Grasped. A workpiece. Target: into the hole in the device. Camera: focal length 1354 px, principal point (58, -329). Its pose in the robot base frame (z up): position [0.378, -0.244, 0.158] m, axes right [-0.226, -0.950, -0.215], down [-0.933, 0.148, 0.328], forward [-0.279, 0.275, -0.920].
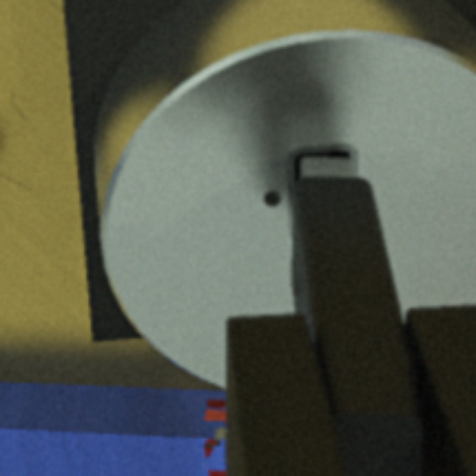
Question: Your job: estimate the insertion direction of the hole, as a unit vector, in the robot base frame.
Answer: [0.04, 0.24, -0.97]
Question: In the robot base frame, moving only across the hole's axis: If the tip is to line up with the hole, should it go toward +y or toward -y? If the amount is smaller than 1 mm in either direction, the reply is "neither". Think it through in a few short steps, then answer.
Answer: Move to the right ≈ 0.0 mm, along [0.09, -0.97, -0.24]
Move further from the camera ≈ 0.0 mm, along [-1.00, -0.07, -0.06]
y: 0.0 × -0.97 + 0.0 × -0.07 = 0.0 mm
Answer: neither
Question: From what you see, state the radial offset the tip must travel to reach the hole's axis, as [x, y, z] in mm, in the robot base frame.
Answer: [0.0, 0.0, 0.0]
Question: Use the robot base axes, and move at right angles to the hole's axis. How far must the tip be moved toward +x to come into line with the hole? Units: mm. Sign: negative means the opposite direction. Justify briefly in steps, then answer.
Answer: Move to the right ≈ 0.0 mm, along [0.09, -0.97, -0.24]
Move further from the camera ≈ 0.0 mm, along [-1.00, -0.07, -0.06]
x: 0.0 × 0.09 + 0.0 × -1.0 = 0.0 mm
Answer: 0.0
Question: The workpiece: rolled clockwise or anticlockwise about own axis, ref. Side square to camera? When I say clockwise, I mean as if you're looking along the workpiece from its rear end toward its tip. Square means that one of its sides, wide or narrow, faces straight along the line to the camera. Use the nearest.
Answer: Clockwise
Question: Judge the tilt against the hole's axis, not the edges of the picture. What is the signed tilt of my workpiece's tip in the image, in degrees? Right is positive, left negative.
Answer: 5°
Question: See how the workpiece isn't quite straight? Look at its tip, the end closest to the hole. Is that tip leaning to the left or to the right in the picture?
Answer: Right
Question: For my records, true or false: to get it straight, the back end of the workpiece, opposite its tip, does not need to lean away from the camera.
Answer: False
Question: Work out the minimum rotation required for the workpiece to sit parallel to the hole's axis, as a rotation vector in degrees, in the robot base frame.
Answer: [5, -5, -1]
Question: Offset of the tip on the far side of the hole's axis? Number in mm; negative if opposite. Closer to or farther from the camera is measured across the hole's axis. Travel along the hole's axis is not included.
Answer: 0.0
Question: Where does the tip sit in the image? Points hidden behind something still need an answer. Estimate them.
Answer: (324, 198)
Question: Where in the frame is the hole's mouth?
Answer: (323, 193)
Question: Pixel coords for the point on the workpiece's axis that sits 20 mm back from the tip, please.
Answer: (345, 317)
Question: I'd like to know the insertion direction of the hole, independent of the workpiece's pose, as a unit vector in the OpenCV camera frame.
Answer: [-0.03, -0.32, 0.95]
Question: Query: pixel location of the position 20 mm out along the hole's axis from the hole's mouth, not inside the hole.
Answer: (364, 323)
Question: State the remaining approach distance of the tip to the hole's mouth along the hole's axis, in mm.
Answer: 0.8 mm
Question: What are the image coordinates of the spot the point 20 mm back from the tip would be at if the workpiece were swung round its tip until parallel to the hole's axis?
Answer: (366, 329)
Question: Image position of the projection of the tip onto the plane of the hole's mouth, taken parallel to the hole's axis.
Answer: (323, 193)
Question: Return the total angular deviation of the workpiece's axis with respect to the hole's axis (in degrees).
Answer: 8 degrees
